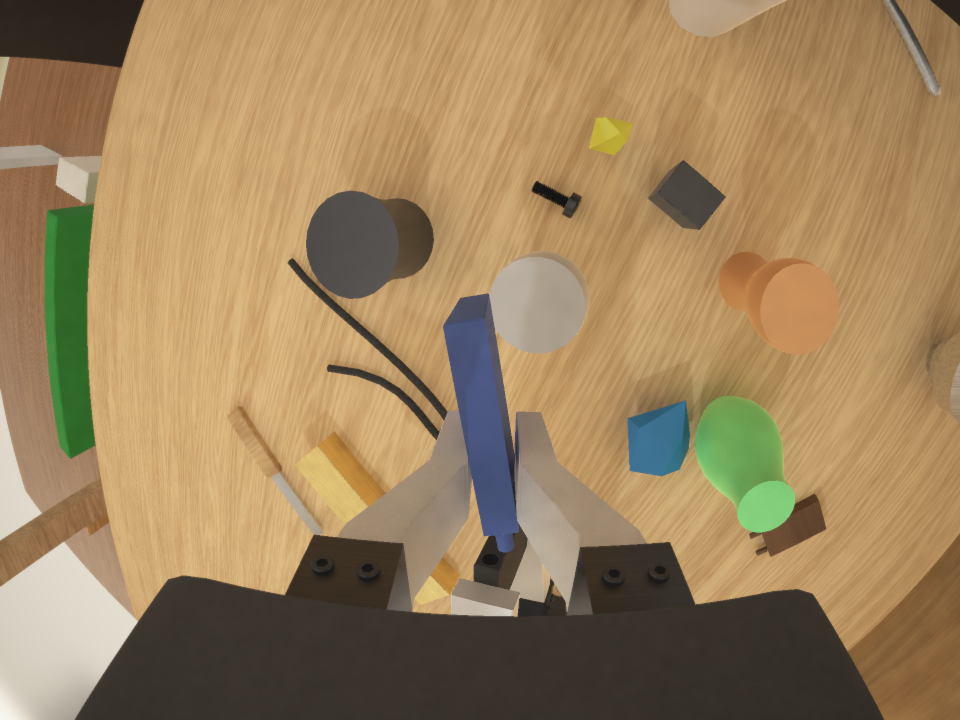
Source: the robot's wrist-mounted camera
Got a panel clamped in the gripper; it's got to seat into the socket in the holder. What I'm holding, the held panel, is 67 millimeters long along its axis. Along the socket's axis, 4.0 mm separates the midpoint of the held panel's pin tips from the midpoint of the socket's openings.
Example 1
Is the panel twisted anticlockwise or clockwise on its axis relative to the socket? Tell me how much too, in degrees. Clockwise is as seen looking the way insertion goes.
17° anticlockwise
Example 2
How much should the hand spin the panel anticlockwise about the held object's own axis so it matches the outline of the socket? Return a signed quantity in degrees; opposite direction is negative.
-17
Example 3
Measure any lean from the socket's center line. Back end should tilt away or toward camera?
toward
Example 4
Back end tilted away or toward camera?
away
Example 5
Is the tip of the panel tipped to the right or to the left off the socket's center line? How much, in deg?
10° right
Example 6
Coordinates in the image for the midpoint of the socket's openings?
x=505, y=527
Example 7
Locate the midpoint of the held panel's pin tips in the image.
x=505, y=517
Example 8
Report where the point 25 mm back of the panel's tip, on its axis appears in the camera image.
x=494, y=448
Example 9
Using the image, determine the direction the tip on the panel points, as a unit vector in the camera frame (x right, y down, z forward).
[0.17, 0.95, 0.25]
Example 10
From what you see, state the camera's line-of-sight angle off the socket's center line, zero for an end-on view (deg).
50
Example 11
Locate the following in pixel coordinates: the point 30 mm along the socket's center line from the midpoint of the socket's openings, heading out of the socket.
x=509, y=447
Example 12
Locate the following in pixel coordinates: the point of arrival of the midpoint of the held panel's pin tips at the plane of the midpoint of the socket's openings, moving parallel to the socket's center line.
x=505, y=527
